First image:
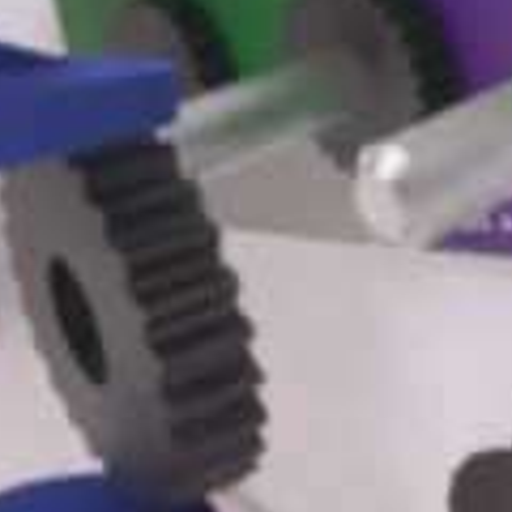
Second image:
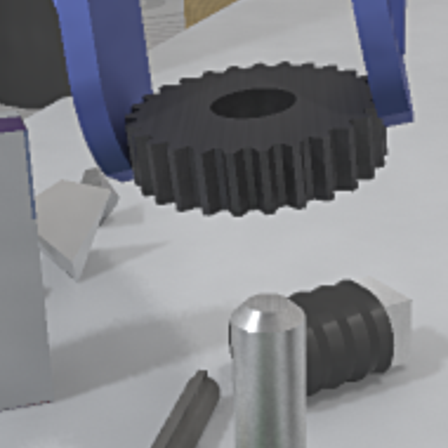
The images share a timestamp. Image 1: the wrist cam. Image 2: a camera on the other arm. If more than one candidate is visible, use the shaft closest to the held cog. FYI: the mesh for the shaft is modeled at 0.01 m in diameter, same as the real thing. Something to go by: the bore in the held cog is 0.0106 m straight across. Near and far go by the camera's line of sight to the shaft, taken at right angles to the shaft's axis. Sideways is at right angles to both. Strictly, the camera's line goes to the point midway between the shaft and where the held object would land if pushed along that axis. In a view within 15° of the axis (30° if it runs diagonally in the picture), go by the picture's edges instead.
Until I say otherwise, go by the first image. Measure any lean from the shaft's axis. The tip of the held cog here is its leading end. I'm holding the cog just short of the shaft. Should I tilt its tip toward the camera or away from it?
Away from the camera.
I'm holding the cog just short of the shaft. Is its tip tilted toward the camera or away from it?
Toward the camera.
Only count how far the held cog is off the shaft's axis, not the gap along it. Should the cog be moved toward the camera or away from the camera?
toward the camera
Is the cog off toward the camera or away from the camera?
away from the camera
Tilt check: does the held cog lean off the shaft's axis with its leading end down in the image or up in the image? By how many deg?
Down, 6°
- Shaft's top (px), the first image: (378, 205)
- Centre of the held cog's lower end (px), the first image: (161, 292)
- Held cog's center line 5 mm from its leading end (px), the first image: (106, 311)
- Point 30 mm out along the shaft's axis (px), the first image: (91, 350)
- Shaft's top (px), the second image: (267, 302)
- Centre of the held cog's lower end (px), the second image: (259, 160)
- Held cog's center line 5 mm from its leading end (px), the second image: (255, 123)
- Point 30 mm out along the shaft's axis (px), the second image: (262, 84)
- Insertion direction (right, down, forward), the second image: [0.03, 0.94, 0.33]
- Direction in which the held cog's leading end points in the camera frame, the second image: [0.11, 0.90, 0.41]
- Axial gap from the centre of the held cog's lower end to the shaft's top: 21.1 mm
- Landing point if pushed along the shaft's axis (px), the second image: (263, 314)
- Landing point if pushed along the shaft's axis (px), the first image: (352, 198)
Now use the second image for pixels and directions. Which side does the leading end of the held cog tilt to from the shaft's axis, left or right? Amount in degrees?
Right, 5°
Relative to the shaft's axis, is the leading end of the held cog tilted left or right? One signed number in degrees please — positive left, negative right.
-5
